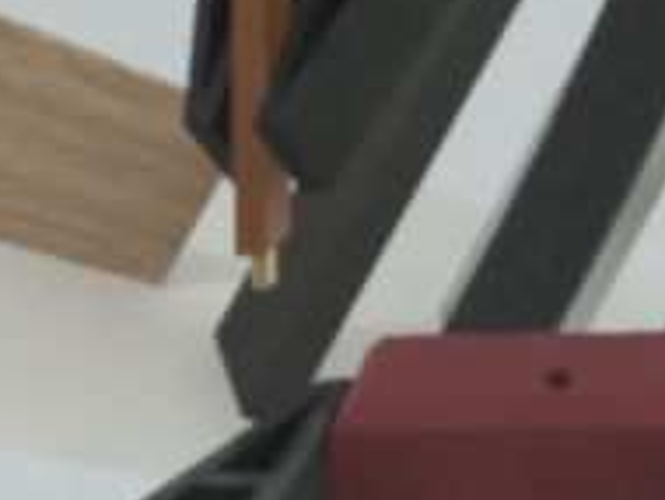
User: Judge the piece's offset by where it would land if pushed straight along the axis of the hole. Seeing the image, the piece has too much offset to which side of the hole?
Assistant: The left

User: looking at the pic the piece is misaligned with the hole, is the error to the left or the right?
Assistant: to the left

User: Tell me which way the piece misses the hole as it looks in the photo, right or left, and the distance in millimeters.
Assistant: Left, 32.0 millimeters

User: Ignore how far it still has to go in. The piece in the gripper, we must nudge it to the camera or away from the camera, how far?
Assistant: To the camera, 30.5 mm.

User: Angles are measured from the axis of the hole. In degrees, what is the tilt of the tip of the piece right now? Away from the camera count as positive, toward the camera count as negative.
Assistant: +3°
